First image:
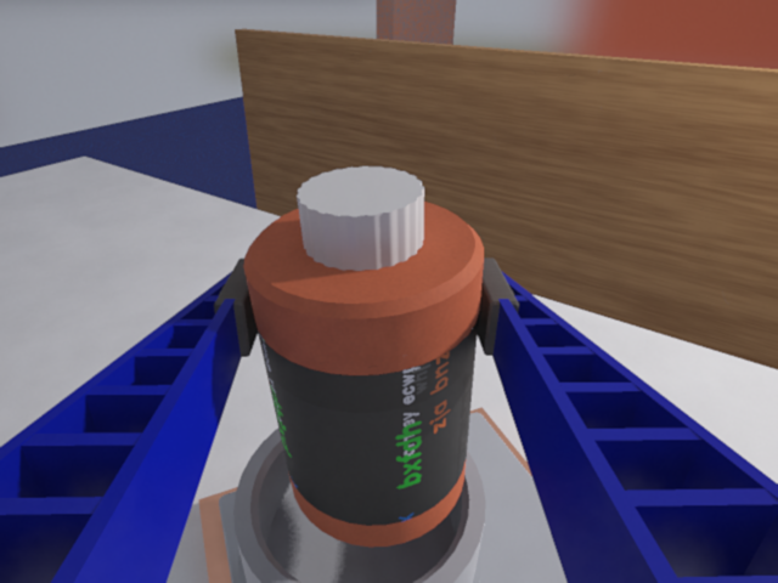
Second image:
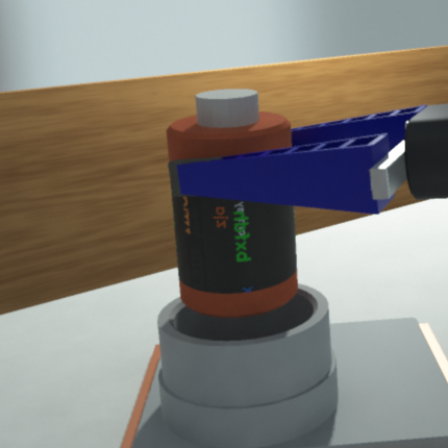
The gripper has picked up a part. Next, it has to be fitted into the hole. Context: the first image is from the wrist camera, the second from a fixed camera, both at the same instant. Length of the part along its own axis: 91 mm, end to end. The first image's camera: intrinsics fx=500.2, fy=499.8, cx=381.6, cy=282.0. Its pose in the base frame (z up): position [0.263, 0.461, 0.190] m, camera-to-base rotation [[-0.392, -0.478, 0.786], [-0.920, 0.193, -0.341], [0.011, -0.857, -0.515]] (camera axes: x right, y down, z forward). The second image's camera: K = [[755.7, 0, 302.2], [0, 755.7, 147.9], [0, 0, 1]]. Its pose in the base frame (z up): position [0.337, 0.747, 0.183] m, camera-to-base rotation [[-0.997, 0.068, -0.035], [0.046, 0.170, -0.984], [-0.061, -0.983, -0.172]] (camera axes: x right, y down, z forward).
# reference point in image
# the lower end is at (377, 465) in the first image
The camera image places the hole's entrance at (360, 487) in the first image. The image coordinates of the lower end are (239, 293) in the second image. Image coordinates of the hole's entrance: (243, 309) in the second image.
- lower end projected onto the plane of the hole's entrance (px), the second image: (240, 304)
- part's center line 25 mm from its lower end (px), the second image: (236, 241)
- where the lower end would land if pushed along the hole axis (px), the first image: (377, 476)
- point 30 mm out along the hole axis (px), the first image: (359, 417)
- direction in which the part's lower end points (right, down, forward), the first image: [0.03, 0.84, 0.55]
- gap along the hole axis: 5.0 mm
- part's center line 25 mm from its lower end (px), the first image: (374, 409)
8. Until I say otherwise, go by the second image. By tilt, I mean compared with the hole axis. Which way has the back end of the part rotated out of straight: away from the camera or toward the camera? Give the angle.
Toward the camera, 3°
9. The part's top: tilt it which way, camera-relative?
Away from the camera.
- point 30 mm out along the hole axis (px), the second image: (238, 244)
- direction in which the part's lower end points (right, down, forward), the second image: [0.04, 0.97, 0.23]
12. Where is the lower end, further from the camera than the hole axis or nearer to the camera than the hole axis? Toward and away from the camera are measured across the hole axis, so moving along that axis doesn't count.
further
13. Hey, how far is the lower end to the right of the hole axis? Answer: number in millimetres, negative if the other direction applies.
-1.2
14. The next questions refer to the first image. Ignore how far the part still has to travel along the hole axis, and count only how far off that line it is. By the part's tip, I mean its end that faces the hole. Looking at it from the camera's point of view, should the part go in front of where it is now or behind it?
front
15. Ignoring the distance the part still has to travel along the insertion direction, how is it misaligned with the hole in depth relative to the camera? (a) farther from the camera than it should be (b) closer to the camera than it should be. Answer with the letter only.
a
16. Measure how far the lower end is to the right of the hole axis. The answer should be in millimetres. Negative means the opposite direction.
5.3
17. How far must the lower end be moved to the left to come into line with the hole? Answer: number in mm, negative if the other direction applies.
5.3
